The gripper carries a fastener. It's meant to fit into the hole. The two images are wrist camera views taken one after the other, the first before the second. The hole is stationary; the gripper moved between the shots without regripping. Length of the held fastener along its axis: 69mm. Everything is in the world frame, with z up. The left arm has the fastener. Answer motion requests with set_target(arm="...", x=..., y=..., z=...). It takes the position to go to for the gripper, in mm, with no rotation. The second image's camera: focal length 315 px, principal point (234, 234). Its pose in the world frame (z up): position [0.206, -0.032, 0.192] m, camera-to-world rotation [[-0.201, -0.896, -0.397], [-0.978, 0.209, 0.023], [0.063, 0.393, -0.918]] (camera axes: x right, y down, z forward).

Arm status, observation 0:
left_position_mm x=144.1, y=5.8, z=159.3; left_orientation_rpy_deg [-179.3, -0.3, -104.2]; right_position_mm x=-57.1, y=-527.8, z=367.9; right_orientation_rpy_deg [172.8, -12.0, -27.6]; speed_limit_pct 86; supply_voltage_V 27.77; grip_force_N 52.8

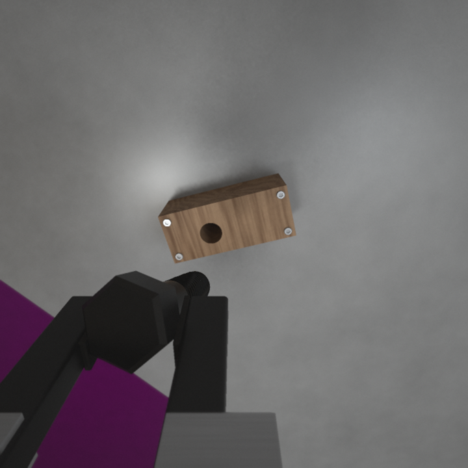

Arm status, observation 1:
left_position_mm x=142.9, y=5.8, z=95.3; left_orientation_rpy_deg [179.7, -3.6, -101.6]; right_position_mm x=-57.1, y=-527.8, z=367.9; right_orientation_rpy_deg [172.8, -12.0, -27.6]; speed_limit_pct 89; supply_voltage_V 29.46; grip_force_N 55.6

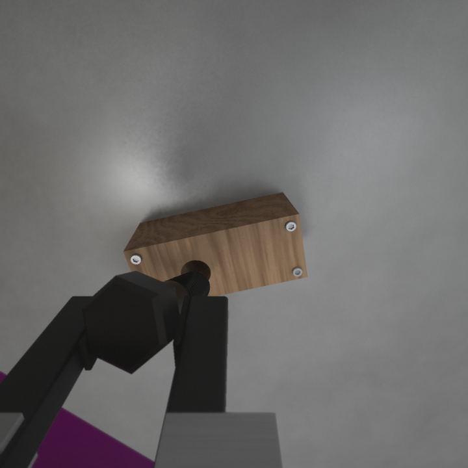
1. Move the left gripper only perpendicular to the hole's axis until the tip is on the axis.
set_target(arm="left", x=139.9, y=7.3, z=95.3)

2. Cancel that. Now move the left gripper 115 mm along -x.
set_target(arm="left", x=27.9, y=5.8, z=95.3)
